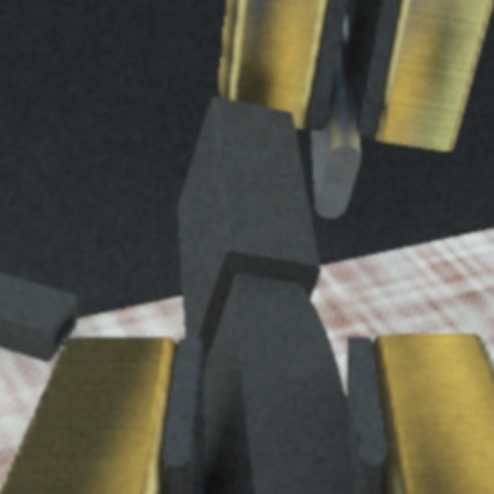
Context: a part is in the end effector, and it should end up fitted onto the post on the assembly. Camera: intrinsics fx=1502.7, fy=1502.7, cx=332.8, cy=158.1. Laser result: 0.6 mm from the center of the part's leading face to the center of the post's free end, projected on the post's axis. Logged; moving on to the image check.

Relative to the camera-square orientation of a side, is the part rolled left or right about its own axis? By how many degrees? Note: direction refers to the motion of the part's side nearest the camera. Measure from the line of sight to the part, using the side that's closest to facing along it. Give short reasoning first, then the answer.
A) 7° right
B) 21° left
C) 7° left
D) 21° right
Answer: Across its leading end, its midline runs from (193, 152) to (274, 168)
Square to the camera, that would run from (192, 165) to (276, 156)
So it's rolled about 21° right
=> D

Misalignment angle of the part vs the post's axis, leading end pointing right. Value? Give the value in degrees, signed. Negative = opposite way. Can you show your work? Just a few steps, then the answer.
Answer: Leading end at (234, 160)
30 mm back along its center line: (260, 387)
If it were straight, that would be at (226, 375)
The difference has a component of 32.8 px right
At about 13.73 px/mm, that's 32.8 / 13.73 = 2.4 mm
Its rear end leans asin(2.4 / 30) = 5° that way, so its leading end points left
=> -5

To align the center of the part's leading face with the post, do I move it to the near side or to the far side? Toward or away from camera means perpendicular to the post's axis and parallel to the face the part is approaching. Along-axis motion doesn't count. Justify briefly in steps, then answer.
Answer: Leading end at (234, 160), post at (337, 182)
Gap along the axis ≈ 0.6 mm
Pushed straight on, it lands at (234, 157)
Its miss has a component of 27.0 px to the near side
Scale that way ≈ 9.39 px/mm
Offset = 27.0 / 9.39 = 2.9 mm
=> Far side

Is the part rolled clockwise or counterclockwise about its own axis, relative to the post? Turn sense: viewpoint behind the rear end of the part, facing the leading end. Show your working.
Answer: Across its leading end, its midline runs from (193, 152) to (274, 168)
Matched to the post, that would run from (192, 154) to (275, 166)
So it's rolled about 3° clockwise
=> Clockwise

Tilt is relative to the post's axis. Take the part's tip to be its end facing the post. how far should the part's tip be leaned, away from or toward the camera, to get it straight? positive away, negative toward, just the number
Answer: +2°
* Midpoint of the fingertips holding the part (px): (275, 440)
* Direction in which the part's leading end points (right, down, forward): [-0.12, -0.55, 0.83]
